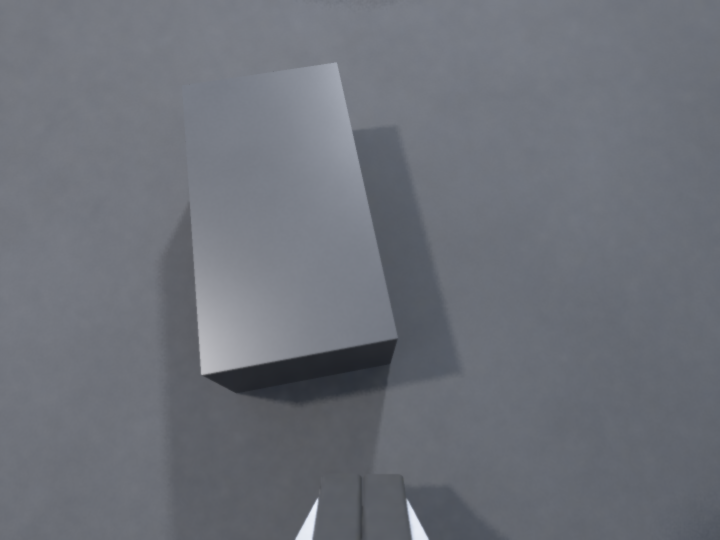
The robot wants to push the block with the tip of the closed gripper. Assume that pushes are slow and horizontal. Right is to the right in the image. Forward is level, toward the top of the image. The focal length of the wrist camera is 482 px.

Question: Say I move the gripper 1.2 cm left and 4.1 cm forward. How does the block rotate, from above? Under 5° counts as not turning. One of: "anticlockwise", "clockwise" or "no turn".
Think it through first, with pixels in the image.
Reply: The push goes from (362, 490) to (317, 327).
In the image, it goes mostly up.
The center of mass is at (287, 225). Projected to the push's height, it's at (284, 218).
The push's line passes through the center of mass.
Pushing up, through the center of mass, slides it with almost no turn.
Answer: no turn

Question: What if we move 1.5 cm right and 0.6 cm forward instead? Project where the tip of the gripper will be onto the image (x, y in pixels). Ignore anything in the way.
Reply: (421, 462)

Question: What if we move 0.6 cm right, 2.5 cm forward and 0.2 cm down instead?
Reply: (384, 386)
